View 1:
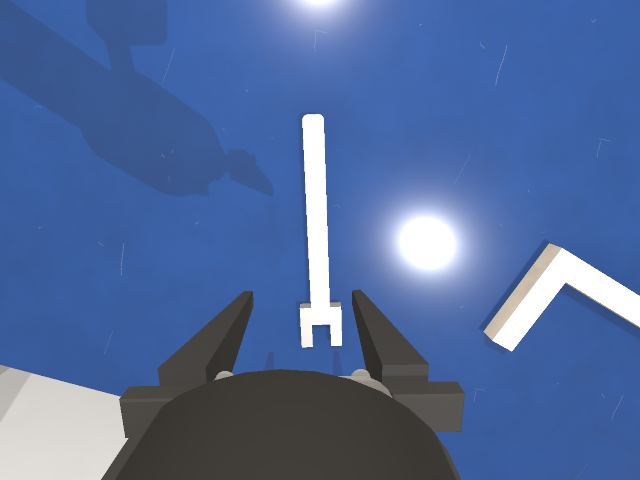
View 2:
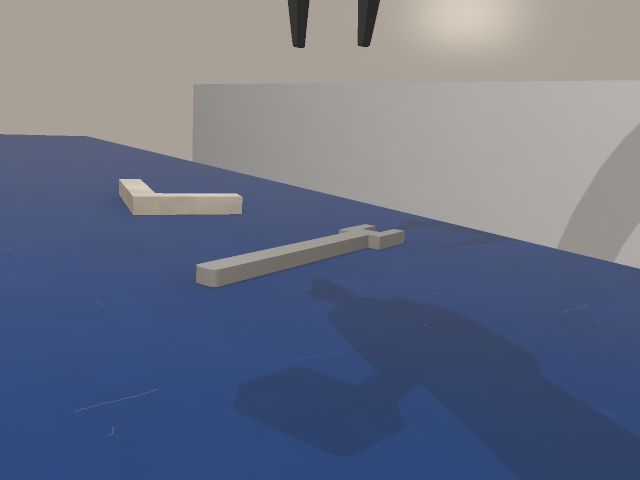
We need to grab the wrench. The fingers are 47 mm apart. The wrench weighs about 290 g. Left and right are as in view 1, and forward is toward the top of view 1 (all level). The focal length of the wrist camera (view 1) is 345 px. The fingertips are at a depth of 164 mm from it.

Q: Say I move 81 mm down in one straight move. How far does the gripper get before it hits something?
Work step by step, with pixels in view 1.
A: Path of the gripper's tip: [302, 297] to [306, 252]
Height above the table: 138 mm to 57 mm
Nothing is in the way.
Answer: All the way

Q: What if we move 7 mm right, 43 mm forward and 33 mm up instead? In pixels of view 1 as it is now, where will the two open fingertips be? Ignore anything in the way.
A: [252, 220] and [385, 219]

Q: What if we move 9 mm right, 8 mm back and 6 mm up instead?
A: [270, 319] and [371, 318]

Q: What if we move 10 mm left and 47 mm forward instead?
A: [226, 198] and [333, 198]

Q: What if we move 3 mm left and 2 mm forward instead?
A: [246, 294] and [345, 292]
